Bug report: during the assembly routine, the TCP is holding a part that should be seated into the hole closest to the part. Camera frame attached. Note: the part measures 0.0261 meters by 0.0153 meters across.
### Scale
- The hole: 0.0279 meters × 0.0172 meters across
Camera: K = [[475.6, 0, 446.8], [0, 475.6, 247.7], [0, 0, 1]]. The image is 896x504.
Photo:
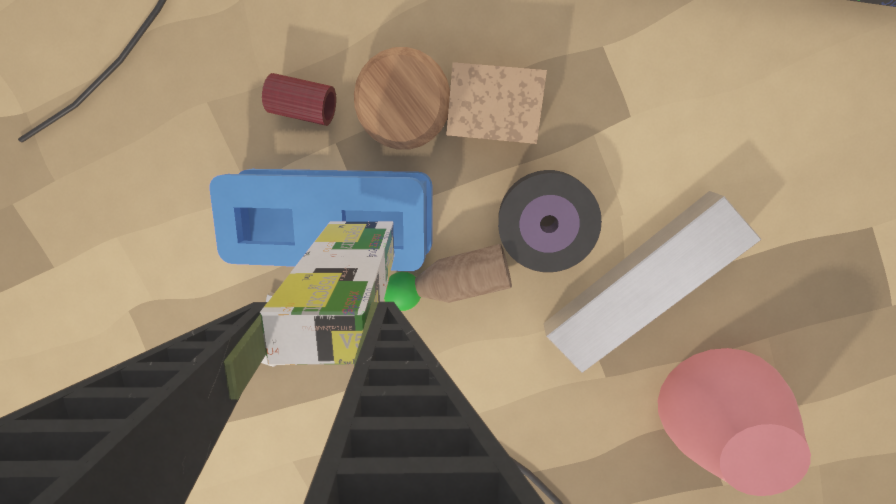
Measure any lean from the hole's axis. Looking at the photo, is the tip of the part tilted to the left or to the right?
To the left.
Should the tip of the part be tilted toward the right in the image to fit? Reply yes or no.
yes
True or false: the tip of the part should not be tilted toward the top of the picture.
True
